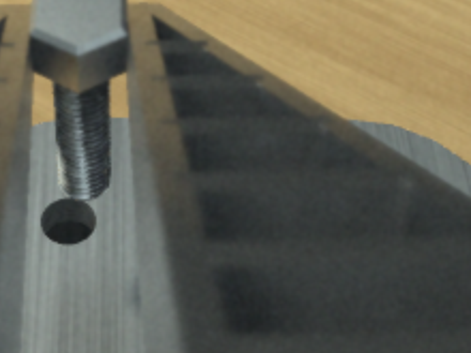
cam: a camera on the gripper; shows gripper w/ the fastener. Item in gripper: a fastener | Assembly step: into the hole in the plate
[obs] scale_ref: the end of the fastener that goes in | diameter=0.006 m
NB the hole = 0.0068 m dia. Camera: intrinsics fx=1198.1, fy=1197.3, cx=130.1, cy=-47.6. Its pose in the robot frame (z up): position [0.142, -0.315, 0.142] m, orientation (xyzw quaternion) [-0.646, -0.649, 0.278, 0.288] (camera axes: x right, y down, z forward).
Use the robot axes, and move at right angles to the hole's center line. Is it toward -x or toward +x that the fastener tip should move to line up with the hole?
-x

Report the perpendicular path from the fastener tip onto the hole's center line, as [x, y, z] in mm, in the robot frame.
[-3.3, -2.2, 0.0]

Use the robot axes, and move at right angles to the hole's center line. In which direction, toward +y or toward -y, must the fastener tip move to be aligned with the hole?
-y

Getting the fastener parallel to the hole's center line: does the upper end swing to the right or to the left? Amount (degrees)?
0°

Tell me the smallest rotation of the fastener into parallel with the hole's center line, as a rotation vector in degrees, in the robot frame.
[0, 0, 0]

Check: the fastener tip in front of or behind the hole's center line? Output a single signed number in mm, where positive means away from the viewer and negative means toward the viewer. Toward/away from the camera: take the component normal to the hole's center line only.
-3.5

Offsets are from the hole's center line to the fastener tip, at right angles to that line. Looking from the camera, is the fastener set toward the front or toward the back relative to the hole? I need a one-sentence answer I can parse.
It is set toward the front.

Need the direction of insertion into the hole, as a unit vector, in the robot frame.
[0.00, 0.00, -1.00]
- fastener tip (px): [84, 180]
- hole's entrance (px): [68, 221]
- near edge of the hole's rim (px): [69, 244]
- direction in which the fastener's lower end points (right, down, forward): [-0.01, 0.73, 0.68]
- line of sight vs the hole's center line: 35°
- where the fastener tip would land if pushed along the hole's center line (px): [86, 244]
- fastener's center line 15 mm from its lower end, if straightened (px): [83, 92]
